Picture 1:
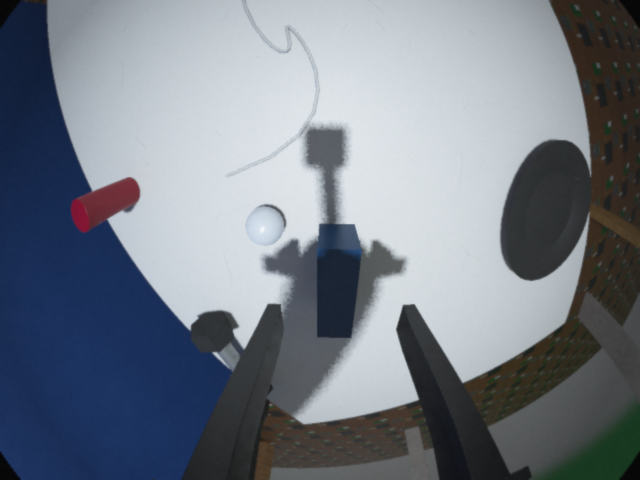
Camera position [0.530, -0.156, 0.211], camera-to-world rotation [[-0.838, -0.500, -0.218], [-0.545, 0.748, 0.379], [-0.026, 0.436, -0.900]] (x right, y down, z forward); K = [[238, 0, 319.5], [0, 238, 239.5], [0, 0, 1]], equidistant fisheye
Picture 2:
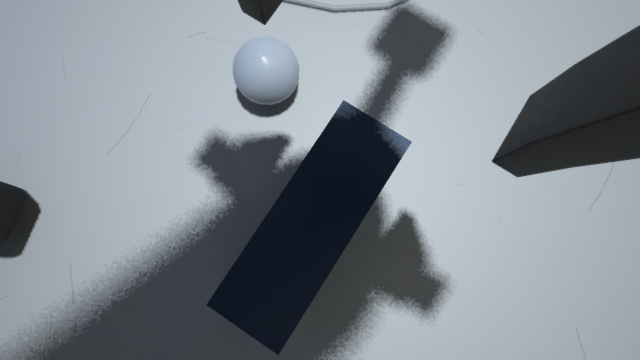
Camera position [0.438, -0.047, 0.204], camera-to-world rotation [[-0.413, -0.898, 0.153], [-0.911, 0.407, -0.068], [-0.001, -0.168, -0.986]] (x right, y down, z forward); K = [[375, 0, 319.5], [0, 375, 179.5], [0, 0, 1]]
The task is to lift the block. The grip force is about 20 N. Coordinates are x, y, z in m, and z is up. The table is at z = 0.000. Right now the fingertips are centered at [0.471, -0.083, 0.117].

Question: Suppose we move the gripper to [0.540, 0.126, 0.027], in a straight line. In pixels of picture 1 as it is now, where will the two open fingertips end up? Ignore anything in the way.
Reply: [180, 331] and [221, 338]

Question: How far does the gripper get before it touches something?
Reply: About 0.185 m

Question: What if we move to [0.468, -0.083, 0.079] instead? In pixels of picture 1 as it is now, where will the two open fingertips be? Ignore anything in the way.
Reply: [294, 280] and [389, 281]

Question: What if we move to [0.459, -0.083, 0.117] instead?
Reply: [301, 326] and [413, 324]

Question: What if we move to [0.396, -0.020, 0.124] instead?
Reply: [329, 403] and [407, 399]

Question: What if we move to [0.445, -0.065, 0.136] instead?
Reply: [303, 375] and [413, 371]
